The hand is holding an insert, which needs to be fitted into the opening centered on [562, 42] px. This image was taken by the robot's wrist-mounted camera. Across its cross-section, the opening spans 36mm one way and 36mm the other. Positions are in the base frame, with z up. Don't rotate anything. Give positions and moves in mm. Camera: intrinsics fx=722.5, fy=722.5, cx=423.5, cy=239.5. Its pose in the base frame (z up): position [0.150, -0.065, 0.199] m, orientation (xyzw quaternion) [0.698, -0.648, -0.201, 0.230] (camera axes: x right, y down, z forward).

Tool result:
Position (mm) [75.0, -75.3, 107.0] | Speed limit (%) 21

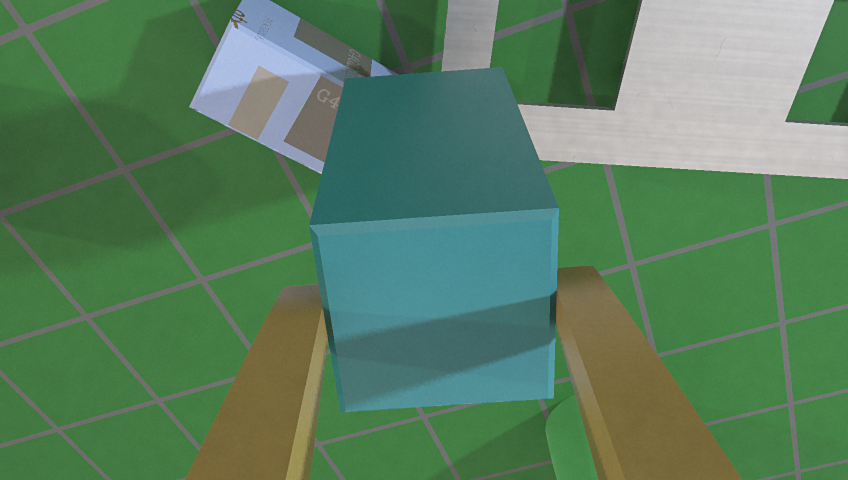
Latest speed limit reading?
21%
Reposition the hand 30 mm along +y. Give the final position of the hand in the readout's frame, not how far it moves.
[75.0, -45.3, 107.0]
